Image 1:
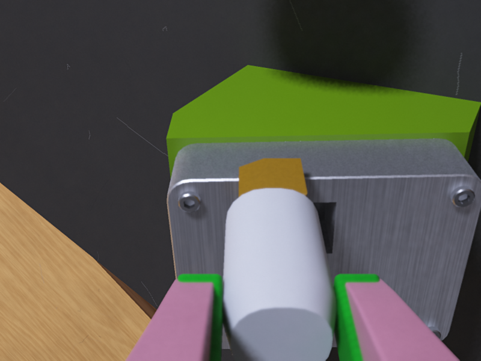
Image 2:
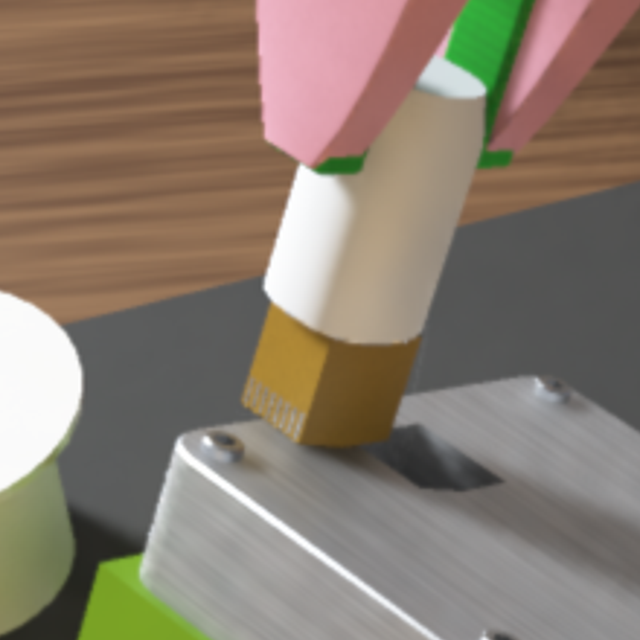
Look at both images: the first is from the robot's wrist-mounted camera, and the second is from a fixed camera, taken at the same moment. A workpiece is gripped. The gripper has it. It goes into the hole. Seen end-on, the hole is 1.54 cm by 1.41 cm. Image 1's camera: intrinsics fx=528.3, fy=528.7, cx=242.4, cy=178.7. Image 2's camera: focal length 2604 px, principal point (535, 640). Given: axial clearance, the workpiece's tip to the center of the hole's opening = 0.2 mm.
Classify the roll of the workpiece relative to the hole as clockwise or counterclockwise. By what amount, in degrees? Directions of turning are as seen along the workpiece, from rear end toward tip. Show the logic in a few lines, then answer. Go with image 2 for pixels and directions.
Across its tip, its midline runs from (268, 389) to (349, 447)
Matched to the hole, that would run from (267, 389) to (350, 447)
So it's rolled about 1° clockwise
Answer: clockwise, 1°
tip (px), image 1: (268, 186)
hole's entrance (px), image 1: (305, 229)
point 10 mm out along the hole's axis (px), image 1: (309, 255)
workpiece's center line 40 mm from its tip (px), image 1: (279, 314)
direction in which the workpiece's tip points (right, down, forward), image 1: [0.00, -0.52, 0.85]
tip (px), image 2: (308, 418)
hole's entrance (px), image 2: (426, 459)
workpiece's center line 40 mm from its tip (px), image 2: (403, 118)
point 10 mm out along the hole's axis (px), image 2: (450, 388)
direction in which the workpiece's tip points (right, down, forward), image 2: [-0.31, 0.84, 0.45]
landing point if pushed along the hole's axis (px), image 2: (308, 419)
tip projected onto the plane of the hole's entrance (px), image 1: (268, 186)
